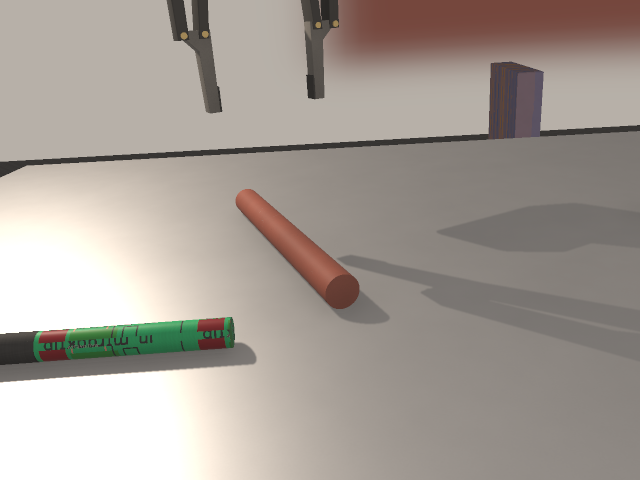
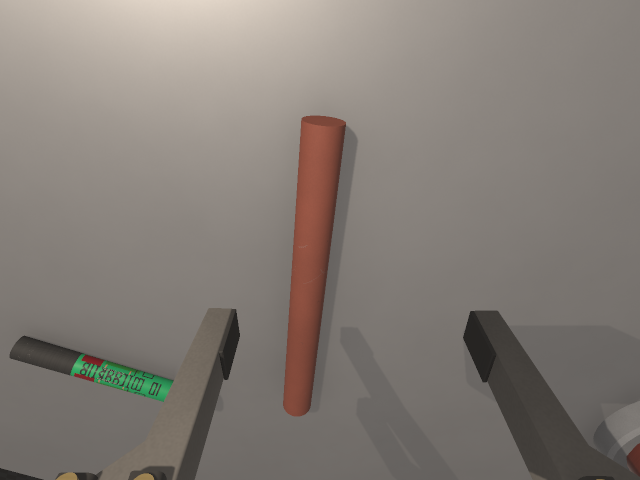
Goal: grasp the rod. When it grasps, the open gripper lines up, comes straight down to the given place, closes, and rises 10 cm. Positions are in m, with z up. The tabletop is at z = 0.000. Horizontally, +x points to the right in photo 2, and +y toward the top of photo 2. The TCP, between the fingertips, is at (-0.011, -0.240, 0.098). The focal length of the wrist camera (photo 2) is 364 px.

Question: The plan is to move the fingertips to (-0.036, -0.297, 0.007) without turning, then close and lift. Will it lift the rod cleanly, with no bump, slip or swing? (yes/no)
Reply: yes
